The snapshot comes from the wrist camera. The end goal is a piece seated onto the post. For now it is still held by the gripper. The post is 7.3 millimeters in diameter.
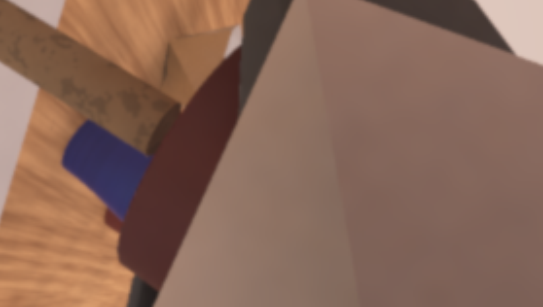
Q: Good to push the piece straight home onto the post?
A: Yes. It's lined up and straight, so guide it straight on.
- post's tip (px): [164, 129]
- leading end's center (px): [195, 151]
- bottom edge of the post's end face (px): [147, 156]
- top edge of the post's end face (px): [180, 103]
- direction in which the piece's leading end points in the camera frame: [-0.82, -0.49, 0.28]
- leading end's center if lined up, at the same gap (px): [197, 149]
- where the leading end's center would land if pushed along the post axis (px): [162, 130]
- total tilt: 0 deg
